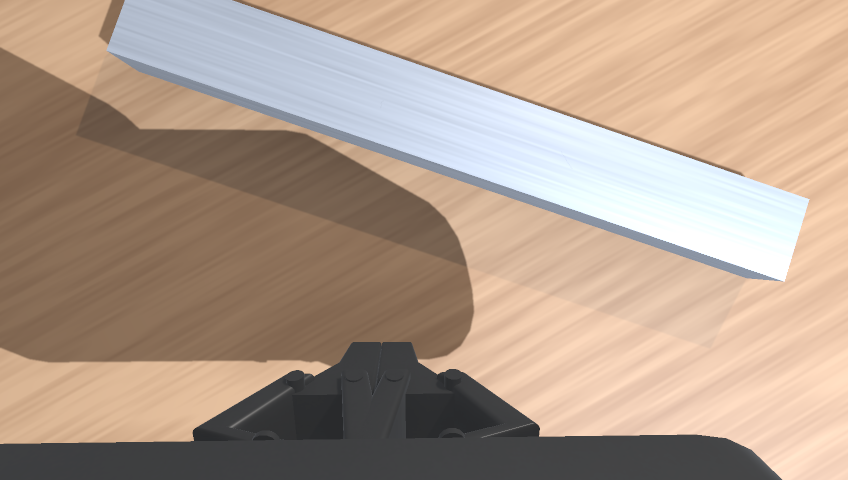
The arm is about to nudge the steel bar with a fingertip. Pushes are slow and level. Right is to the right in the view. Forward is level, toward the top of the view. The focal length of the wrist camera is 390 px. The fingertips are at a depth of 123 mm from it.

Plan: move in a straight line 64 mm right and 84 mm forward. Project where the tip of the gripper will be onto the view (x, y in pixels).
(580, 100)

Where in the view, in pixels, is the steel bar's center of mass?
(461, 133)

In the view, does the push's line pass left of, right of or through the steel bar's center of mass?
Right of it

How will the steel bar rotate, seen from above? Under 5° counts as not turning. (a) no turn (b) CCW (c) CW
b
